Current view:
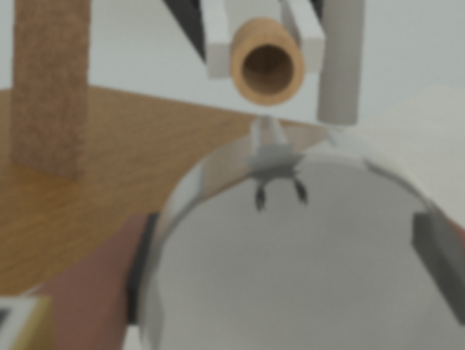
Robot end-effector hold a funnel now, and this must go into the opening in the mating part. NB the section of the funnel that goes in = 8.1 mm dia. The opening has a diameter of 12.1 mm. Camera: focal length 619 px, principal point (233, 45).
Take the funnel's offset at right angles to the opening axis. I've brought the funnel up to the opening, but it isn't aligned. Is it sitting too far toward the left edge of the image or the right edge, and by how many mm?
The left edge, 1 mm
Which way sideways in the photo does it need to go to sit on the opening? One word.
right
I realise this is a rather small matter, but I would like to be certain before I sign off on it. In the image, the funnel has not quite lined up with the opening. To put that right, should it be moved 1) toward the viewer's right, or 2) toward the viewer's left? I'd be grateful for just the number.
1
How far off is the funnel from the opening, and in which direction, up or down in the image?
11 mm down
